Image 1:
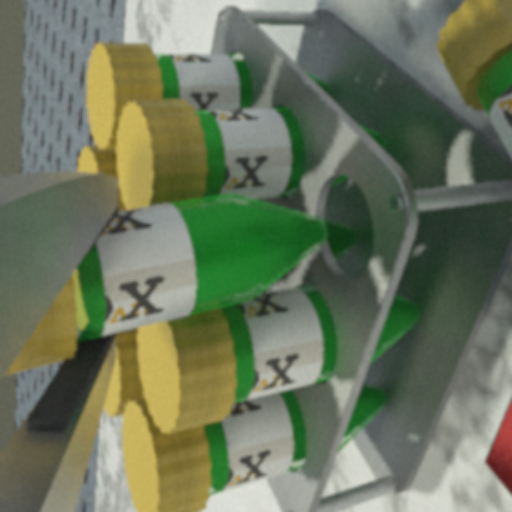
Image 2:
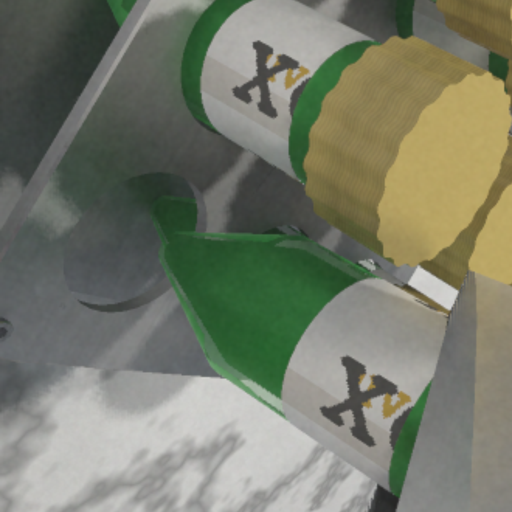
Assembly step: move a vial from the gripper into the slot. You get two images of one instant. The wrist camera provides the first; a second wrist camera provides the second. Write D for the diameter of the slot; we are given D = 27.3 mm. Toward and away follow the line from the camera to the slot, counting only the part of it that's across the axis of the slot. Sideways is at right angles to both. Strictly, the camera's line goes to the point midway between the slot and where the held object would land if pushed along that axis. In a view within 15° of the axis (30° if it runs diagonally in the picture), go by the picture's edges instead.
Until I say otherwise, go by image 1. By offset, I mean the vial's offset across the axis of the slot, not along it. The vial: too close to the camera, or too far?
Too far
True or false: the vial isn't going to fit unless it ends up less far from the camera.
True
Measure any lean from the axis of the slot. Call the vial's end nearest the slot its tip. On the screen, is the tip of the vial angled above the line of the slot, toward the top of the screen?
Yes
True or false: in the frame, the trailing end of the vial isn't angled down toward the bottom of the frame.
False
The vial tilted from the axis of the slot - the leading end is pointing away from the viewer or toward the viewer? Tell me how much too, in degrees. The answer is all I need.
toward, 1.5°
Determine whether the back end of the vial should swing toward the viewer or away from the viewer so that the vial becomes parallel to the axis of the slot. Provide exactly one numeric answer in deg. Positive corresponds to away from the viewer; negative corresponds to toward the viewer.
-1.5
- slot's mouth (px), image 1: (342, 227)
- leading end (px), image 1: (321, 230)
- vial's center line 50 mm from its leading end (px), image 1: (130, 268)
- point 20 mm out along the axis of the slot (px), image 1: (273, 236)
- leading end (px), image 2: (174, 248)
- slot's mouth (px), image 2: (141, 244)
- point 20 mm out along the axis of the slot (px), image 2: (218, 301)
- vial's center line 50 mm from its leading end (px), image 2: (397, 386)
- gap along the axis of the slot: 4.5 mm
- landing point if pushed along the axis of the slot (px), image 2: (157, 236)
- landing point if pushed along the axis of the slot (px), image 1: (336, 228)
